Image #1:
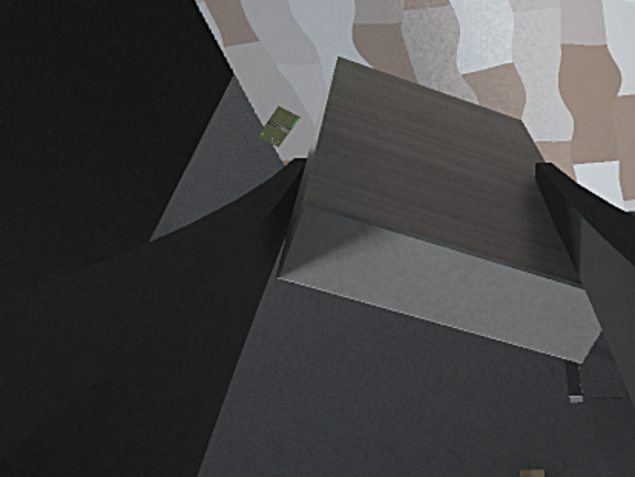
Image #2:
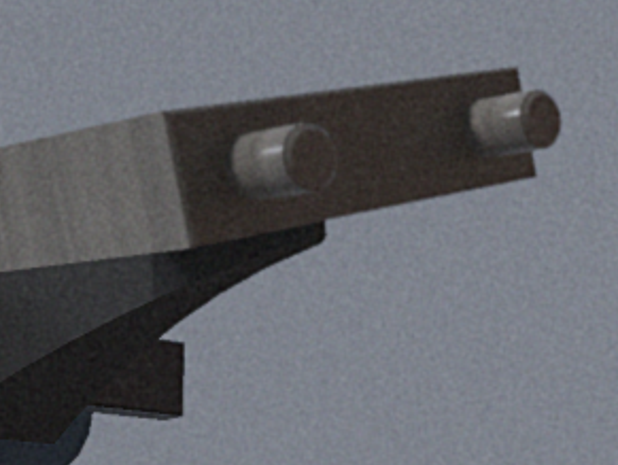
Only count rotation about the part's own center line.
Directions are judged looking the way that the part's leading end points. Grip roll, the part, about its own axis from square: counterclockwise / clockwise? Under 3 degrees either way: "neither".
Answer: clockwise

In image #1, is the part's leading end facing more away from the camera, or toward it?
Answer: away

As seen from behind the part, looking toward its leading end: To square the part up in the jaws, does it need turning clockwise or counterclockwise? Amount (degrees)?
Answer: 20 degrees counterclockwise

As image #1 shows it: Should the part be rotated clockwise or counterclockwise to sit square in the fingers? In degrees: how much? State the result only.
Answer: 20 degrees counterclockwise

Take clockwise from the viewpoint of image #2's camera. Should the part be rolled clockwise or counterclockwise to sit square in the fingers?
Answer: clockwise
